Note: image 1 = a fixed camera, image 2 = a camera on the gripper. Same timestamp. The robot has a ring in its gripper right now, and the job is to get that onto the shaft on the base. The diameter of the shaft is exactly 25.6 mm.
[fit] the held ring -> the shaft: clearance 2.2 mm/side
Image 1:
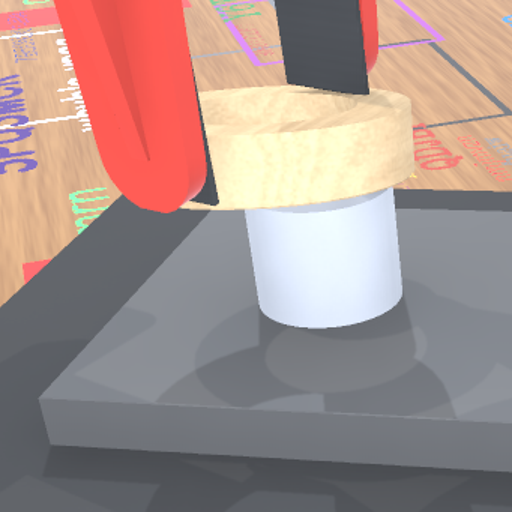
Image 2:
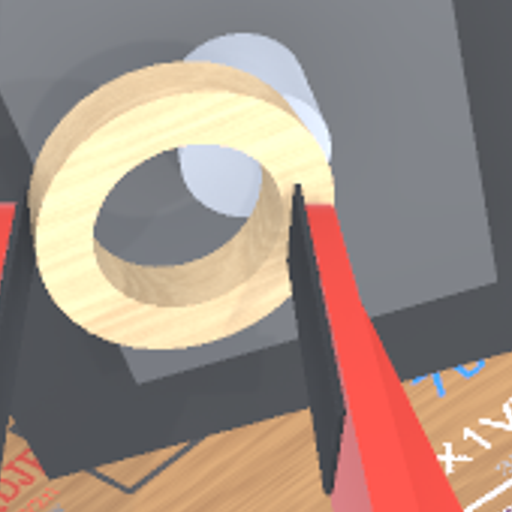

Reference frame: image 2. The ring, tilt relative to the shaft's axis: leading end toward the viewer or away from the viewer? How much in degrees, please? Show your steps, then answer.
If it were straight, the ring would be seen about 37° from end-on
It's seen about 36° from end-on
Its back end leans 37 - 36 = 1° toward the viewer, so its leading end points away from the viewer
Answer: Away, 1°

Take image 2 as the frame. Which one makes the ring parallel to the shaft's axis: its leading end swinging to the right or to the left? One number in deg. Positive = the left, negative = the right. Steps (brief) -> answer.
Leading end at [173, 191]
10 mm back along its center line: [188, 226]
If it were straight, that would be at [179, 230]
The difference has a component of 9.6 px to the right
At about 6.52 px/mm, that's 9.6 / 6.52 = 1.5 mm
Its back end leans asin(1.5 / 10) = 9° that way, so its leading end points to the left
Answer: -9
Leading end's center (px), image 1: [268, 176]
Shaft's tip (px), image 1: [317, 184]
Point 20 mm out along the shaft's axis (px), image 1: [302, 65]
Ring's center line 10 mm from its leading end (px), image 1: [262, 112]
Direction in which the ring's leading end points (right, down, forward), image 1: [0.03, 0.90, 0.44]
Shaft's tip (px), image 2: [256, 157]
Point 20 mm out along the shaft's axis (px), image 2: [278, 232]
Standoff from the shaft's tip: 6.6 mm
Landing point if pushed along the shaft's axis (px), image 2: [169, 168]
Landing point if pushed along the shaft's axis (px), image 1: [274, 216]
